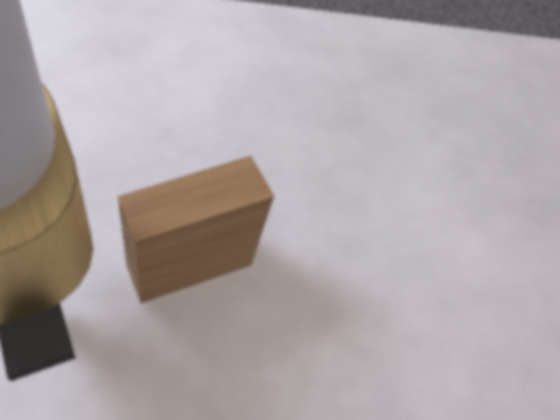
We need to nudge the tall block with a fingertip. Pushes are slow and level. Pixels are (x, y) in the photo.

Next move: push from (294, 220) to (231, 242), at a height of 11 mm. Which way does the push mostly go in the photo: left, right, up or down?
left

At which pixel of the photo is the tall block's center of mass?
(191, 234)

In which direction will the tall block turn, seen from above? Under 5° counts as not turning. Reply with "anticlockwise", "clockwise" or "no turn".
no turn
